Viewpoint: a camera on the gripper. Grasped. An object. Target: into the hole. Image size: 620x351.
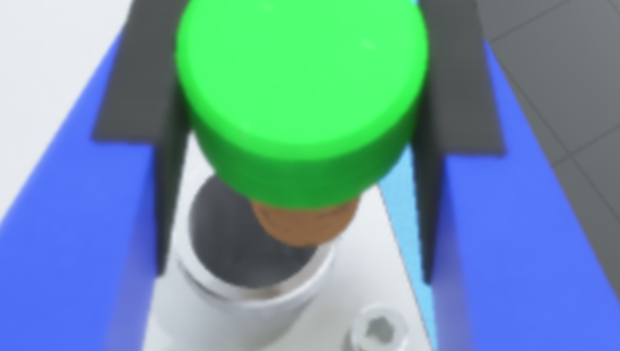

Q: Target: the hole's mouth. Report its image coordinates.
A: (255,220)
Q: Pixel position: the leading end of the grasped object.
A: (306,195)
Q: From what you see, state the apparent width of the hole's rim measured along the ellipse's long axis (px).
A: 138 px
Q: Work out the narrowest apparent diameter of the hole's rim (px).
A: 129 px
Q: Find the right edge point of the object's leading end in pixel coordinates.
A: (359,190)
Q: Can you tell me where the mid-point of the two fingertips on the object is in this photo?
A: (304,45)
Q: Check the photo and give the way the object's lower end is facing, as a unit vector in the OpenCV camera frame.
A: [-0.02, 0.55, 0.84]
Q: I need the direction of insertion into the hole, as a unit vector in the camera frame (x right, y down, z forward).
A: [-0.03, 0.55, 0.83]
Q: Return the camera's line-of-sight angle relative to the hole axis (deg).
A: 21 degrees
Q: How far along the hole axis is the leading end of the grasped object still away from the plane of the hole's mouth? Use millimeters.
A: 10.0 mm
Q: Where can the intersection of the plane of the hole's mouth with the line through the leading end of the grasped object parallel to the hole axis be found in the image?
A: (307,228)
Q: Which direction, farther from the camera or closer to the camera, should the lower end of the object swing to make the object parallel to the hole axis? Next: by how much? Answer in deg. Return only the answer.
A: 0 degrees
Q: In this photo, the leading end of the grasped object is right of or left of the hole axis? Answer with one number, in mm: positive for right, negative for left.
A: 5.8
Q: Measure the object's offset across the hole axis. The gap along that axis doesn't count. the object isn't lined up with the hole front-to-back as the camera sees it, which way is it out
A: forward, toward the camera
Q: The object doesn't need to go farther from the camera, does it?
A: Yes, it does.
